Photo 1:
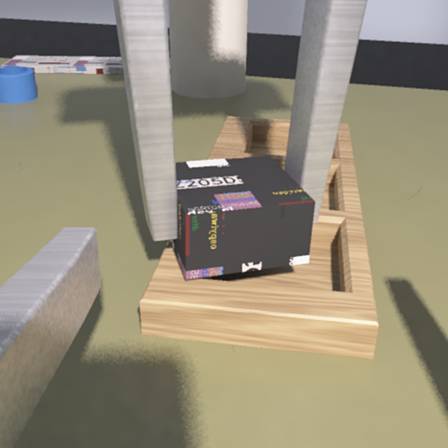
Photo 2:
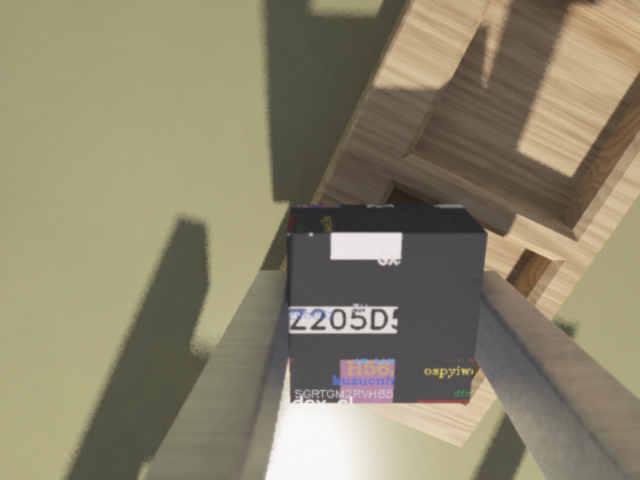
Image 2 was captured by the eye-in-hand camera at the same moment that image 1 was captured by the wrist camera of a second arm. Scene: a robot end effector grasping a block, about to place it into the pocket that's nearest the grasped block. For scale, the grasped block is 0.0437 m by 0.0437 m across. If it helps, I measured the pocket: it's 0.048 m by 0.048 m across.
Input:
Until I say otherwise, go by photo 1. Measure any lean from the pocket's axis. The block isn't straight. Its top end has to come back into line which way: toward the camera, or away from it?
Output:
toward
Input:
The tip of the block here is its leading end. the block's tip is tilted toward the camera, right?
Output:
yes
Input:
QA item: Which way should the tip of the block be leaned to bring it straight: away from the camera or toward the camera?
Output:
The tip should be leaned 1.6° away from the camera.
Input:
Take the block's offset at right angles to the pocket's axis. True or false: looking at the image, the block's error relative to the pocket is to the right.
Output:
False
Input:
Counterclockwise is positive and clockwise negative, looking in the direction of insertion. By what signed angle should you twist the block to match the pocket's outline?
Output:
-24.7°
